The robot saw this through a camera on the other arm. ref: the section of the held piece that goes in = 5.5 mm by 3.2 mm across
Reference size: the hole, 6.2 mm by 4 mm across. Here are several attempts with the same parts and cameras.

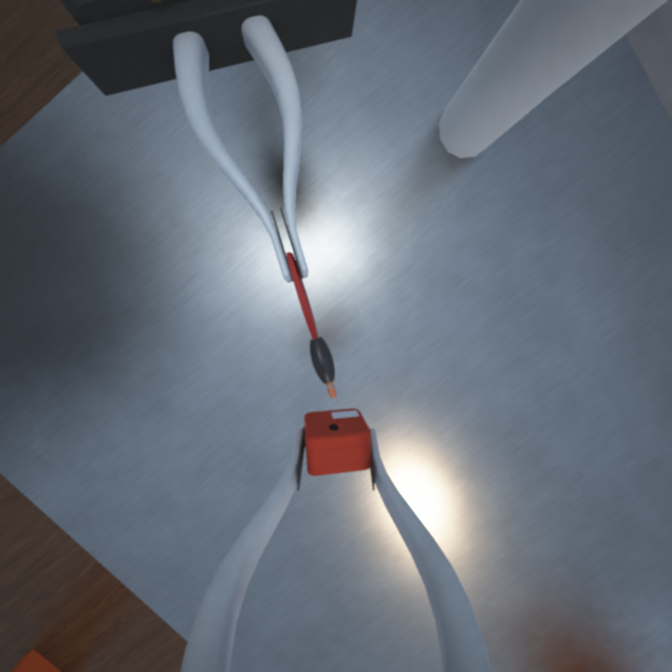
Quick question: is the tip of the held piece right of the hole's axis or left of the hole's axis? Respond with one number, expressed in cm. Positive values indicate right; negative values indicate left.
0.04
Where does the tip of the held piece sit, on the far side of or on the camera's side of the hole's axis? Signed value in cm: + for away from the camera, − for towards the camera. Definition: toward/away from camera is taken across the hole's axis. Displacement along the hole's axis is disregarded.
0.22
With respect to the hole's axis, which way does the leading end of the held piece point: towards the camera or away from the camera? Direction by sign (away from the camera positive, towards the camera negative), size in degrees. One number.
-5
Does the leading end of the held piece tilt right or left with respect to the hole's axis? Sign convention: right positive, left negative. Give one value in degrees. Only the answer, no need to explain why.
15

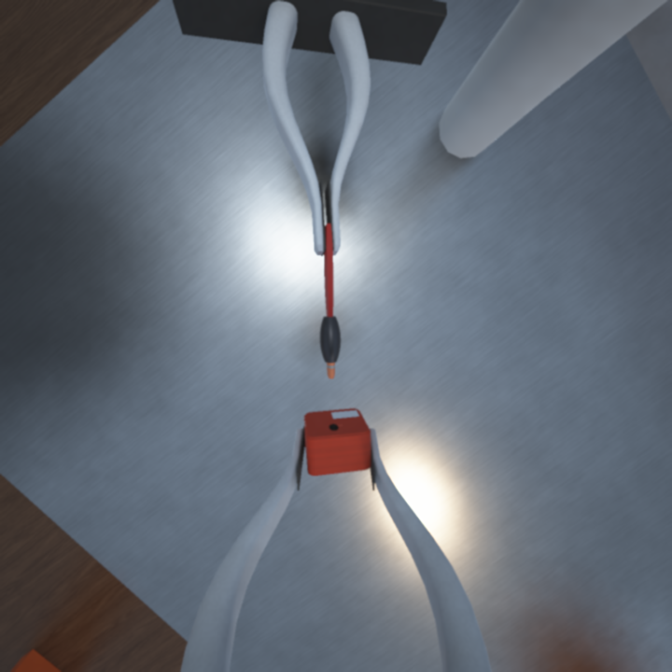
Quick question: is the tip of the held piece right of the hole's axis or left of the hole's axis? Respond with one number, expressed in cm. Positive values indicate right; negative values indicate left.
-0.04
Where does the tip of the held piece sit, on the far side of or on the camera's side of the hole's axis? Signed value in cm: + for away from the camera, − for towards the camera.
0.31
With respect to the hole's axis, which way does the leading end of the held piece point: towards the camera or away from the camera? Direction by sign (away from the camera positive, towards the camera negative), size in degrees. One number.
-3
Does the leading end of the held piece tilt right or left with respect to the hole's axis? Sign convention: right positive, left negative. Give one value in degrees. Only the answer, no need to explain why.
-1
